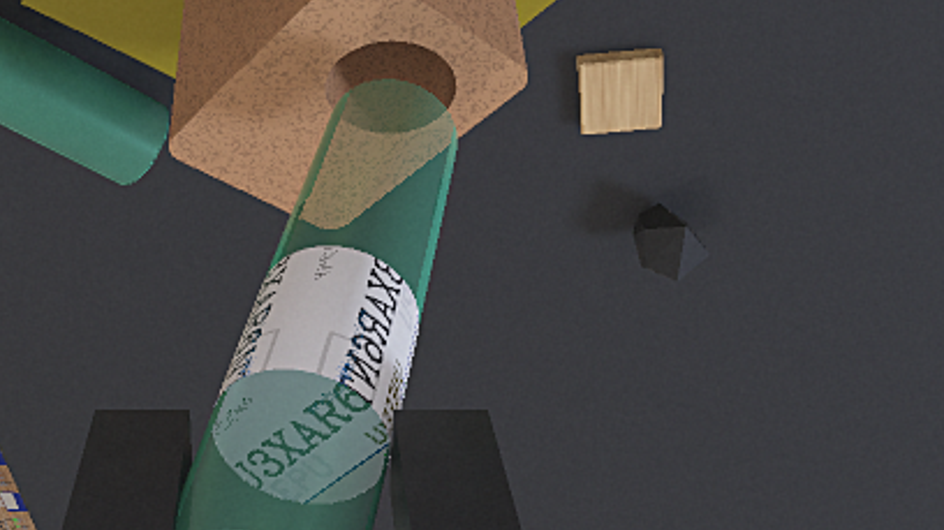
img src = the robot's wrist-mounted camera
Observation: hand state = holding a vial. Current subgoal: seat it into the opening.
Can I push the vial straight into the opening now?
No. Swing the vial's rear end 10° to the right and 18° away from the viewer, pivoting on its tip. Then push it straight in.
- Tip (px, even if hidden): [393, 134]
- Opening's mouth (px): [390, 88]
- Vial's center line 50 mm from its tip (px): [348, 281]
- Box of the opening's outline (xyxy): [325, 41, 456, 133]
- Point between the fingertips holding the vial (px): [291, 444]
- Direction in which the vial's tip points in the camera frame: [0.21, -0.66, 0.72]
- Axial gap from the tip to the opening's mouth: 13 mm
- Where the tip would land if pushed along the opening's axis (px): [390, 88]
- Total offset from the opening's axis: 0 mm
